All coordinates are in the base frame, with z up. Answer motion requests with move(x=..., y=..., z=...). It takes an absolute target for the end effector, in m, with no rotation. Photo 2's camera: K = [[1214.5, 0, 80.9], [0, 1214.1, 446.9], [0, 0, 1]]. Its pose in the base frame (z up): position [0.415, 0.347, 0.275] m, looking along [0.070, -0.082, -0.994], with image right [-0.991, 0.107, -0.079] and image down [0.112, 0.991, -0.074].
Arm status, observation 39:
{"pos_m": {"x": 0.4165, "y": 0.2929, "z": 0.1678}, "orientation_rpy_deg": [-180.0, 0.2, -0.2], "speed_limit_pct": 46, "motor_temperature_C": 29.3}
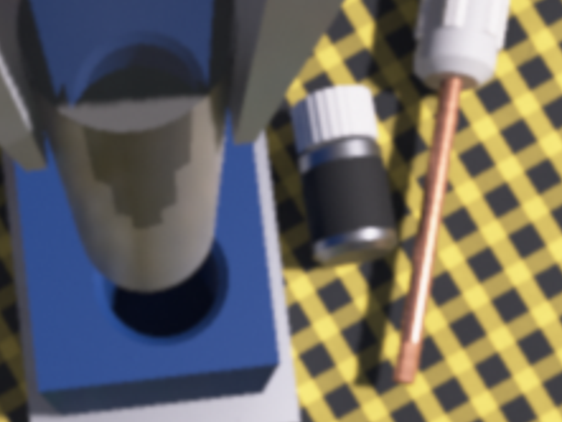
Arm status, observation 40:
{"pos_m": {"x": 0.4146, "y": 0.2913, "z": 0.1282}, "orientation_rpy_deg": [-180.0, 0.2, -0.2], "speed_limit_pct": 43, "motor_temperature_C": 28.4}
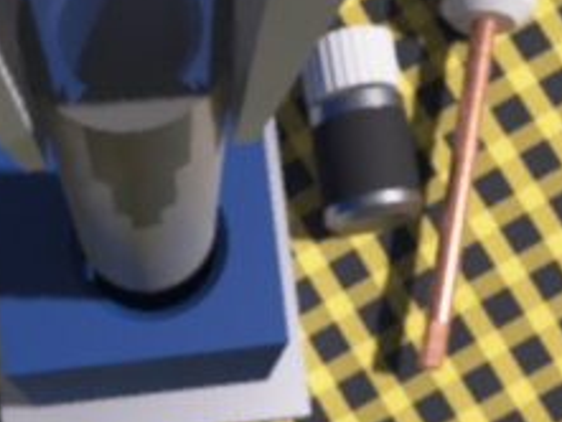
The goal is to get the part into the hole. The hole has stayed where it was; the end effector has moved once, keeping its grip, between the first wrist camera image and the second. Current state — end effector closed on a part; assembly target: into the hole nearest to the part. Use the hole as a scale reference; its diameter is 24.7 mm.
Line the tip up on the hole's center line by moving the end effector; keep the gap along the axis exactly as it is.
move(x=0.4146, y=0.2921, z=0.1282)
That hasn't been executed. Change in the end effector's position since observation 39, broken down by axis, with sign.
{"x": -0.0019, "y": -0.0016, "z": -0.0396}
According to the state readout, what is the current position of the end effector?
{"x": 0.4146, "y": 0.2913, "z": 0.1282}
